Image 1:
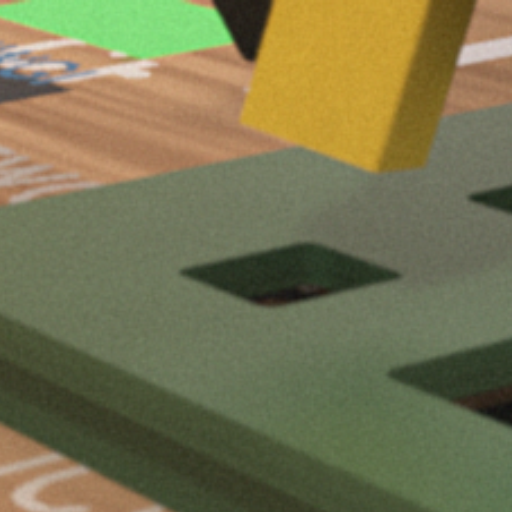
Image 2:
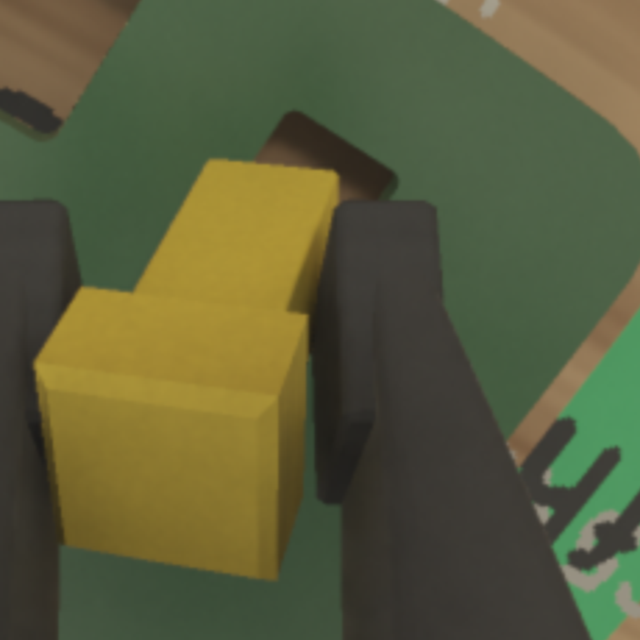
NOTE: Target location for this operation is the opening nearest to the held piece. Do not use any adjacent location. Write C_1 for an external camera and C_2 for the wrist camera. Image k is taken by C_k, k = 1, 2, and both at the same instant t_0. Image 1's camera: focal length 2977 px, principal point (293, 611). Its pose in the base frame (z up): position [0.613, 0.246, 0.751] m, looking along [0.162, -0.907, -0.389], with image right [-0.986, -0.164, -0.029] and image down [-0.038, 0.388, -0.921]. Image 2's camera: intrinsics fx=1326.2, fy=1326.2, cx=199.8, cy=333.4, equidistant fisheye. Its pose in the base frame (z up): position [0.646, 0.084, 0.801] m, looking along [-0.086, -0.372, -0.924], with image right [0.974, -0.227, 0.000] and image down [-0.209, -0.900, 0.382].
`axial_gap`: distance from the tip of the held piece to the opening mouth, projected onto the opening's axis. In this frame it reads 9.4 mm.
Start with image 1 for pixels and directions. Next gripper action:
Tilt the held piece's rear end 19° left and 6° towards the camera, pivoting on its tip. Twist it 32° clockwise, as seen from its rear end. Move the held piece 3.2 mm left and 2.1 mm away from the camera. Then guide it straight in.
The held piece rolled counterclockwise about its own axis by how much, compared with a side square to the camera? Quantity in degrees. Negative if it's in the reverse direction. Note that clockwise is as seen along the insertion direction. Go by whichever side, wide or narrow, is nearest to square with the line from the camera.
-19
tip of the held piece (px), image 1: (333, 144)
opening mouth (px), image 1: (289, 273)
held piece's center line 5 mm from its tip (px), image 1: (355, 72)
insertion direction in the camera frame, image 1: [0.03, 0.92, 0.39]
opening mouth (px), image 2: (309, 197)
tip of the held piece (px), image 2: (271, 223)
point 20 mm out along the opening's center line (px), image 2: (331, 277)
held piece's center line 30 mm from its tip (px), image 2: (165, 463)
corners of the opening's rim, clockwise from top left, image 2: (290, 104), (404, 178), (327, 286), (214, 217)
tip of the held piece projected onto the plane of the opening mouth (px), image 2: (266, 190)
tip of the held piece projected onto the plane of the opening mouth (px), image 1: (336, 281)
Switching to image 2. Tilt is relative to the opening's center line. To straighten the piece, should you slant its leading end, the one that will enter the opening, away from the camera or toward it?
away
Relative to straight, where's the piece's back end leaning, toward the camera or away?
It's leaning away from the camera.
